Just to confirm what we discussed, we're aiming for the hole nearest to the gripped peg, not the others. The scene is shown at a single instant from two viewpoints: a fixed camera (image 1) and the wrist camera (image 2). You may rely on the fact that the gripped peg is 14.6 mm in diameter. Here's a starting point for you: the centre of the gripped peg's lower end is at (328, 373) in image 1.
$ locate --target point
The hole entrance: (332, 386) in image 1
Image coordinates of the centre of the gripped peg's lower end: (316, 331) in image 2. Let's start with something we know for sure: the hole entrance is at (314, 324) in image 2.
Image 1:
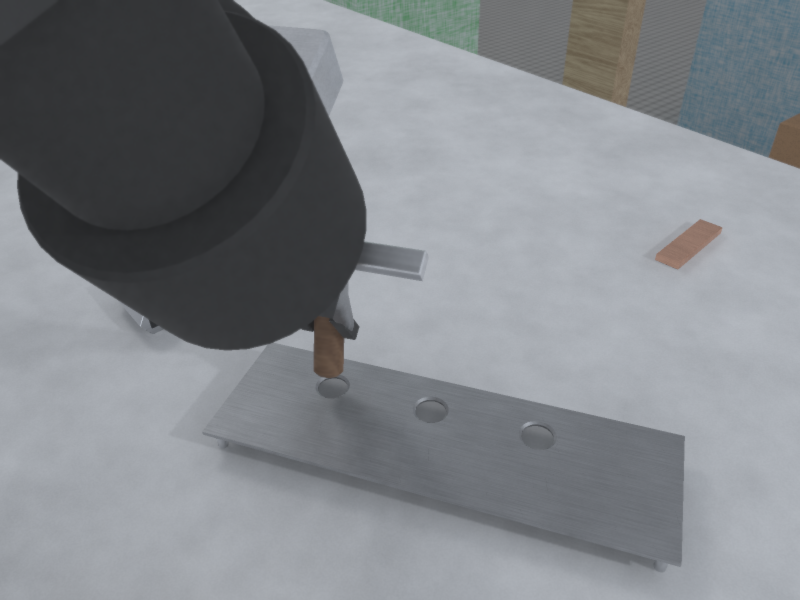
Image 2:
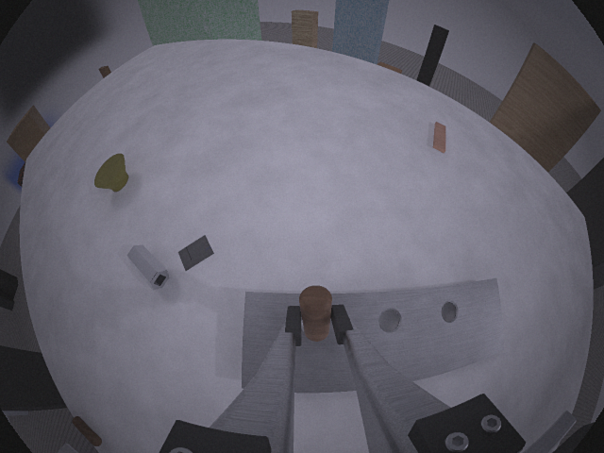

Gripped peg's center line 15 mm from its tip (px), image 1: (329, 344)
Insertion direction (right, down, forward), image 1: [0.02, 0.79, 0.61]
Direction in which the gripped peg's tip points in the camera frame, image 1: [-0.04, 0.97, 0.24]
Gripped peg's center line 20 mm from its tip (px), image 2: (316, 316)
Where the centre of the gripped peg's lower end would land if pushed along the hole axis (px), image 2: (315, 330)
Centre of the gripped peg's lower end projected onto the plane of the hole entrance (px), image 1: (330, 392)

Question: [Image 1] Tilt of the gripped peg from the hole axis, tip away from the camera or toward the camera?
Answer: Toward

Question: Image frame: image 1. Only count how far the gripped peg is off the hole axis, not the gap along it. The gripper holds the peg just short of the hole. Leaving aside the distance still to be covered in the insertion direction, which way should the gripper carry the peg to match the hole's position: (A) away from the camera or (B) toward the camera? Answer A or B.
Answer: A

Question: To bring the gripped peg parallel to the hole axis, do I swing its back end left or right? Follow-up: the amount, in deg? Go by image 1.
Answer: 7° left

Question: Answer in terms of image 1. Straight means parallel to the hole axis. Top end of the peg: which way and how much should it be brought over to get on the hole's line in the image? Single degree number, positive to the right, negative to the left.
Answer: -7°
